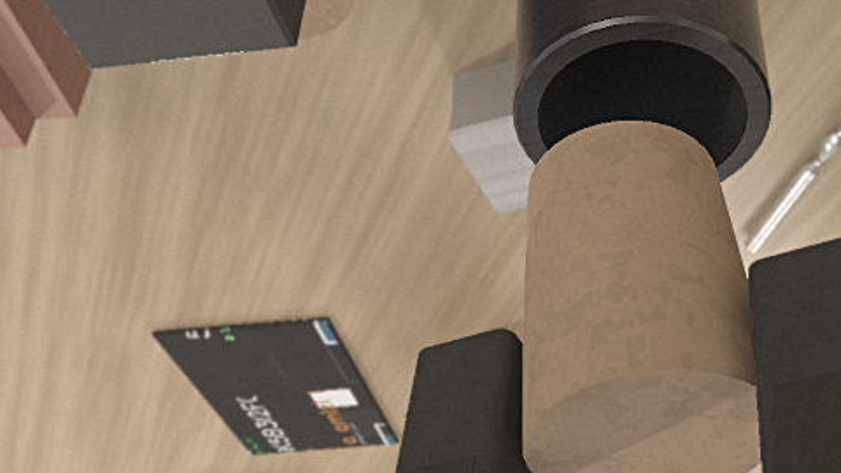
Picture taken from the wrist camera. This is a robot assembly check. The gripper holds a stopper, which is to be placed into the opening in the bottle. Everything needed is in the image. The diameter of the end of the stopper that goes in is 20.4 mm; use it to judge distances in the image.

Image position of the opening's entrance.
(643, 121)

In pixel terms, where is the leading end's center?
(623, 190)

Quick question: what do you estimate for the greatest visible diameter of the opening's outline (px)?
210 px

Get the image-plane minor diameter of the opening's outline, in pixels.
151 px

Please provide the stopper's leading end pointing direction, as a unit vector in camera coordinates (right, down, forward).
[-0.11, -0.81, 0.57]

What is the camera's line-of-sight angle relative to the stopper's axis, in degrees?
47.4°

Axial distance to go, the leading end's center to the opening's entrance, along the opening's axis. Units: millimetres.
8 mm

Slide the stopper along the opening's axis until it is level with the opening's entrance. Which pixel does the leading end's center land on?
(621, 128)

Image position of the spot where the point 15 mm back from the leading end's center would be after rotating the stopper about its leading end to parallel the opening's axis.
(628, 317)

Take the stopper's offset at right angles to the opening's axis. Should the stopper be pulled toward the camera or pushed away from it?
pulled

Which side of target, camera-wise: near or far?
Far.

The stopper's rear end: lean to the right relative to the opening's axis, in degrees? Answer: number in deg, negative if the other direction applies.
3.6

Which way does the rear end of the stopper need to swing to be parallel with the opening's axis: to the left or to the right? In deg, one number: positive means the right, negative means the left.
-3.6
